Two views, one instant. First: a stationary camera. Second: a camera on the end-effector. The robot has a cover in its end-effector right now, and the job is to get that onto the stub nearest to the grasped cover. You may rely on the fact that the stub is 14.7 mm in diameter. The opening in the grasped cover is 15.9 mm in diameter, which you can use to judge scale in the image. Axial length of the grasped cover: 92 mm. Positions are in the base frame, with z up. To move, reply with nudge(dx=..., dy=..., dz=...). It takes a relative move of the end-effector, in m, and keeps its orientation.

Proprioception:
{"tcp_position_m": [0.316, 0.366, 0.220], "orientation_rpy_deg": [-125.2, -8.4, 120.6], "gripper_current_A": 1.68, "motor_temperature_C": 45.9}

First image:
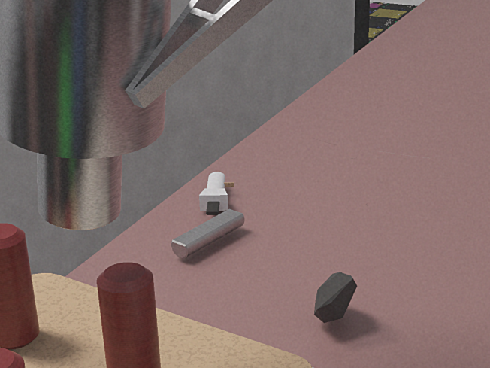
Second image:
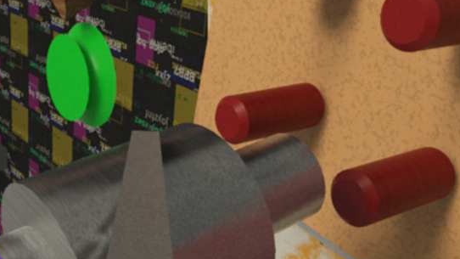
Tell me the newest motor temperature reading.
45.9 C
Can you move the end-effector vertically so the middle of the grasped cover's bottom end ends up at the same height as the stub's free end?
nudge(dx=0.000, dy=0.000, dz=-0.018)
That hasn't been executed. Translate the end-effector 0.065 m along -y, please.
nudge(dx=0.000, dy=-0.065, dz=0.000)
